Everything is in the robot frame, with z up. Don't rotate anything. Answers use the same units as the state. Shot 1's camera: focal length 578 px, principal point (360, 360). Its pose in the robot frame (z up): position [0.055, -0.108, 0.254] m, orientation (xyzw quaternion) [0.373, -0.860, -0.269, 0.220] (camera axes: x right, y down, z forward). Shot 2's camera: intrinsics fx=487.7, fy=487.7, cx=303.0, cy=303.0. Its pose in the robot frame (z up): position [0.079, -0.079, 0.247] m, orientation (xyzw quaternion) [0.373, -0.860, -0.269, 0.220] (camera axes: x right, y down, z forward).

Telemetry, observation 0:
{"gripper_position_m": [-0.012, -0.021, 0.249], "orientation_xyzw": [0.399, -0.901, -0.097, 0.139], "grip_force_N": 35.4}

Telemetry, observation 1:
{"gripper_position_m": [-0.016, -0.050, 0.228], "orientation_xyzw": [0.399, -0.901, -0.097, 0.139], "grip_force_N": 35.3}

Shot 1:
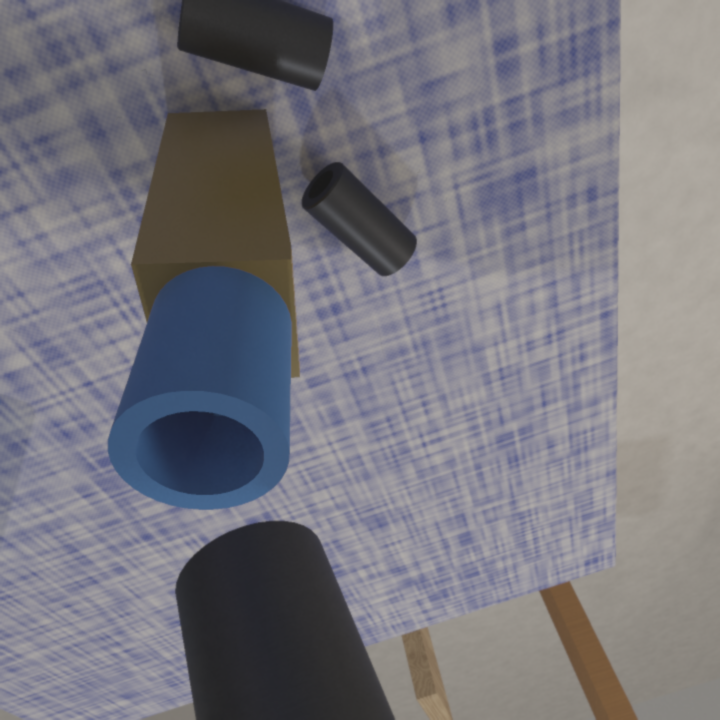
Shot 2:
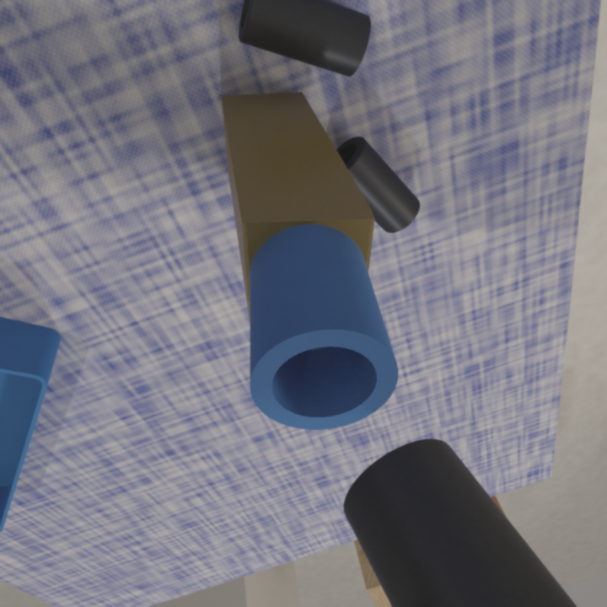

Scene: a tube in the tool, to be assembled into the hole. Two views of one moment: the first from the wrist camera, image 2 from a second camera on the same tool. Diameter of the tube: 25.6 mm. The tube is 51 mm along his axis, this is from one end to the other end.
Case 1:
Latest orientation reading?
[0.399, -0.901, -0.097, 0.139]
